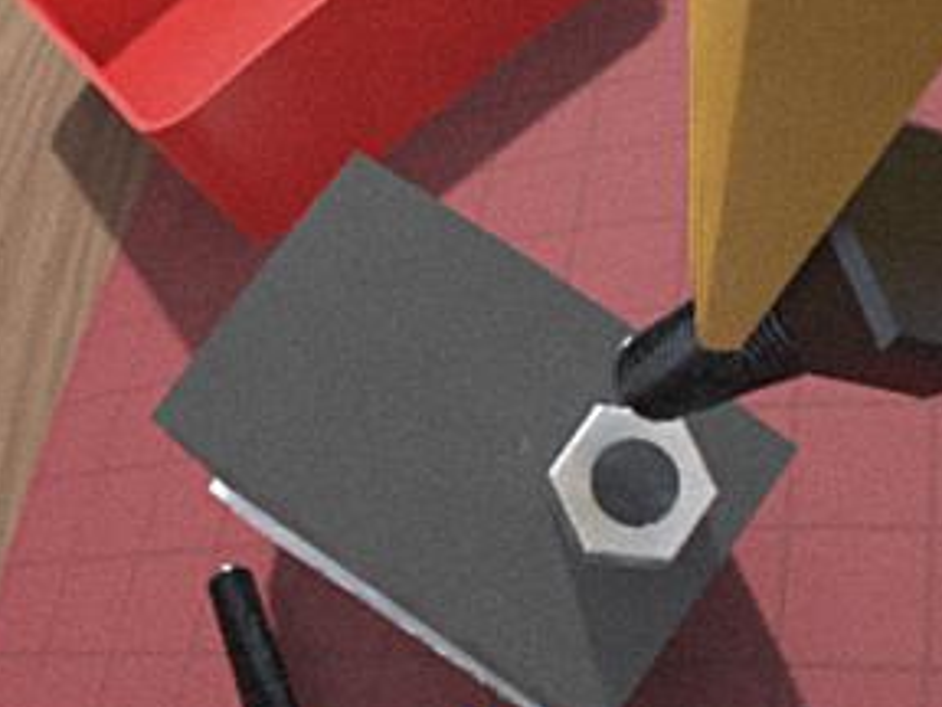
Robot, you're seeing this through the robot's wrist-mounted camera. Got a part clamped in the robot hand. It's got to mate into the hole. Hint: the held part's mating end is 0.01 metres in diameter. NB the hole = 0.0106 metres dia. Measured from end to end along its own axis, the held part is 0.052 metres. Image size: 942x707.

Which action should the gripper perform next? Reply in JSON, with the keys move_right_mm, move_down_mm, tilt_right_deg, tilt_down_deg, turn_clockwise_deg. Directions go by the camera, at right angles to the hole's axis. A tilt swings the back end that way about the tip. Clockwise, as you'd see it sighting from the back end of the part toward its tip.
{"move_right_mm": 0.3, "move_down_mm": 8.1, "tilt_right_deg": -10, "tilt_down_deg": -6, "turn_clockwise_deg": 0}
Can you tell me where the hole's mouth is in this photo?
x=635, y=482
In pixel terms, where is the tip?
x=656, y=376
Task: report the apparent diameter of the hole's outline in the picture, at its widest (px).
93 px
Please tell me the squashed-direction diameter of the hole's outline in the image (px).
88 px
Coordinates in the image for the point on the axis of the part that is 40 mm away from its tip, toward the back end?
x=856, y=282
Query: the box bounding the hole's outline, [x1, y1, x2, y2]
[590, 437, 680, 527]
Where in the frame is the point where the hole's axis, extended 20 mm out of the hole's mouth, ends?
x=670, y=444
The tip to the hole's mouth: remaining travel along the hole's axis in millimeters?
Hard to tell when looking along the axis: about 13 to 27 mm. A side view would help.
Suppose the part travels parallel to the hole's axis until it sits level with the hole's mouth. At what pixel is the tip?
x=631, y=414
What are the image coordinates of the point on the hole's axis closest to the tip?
x=661, y=453
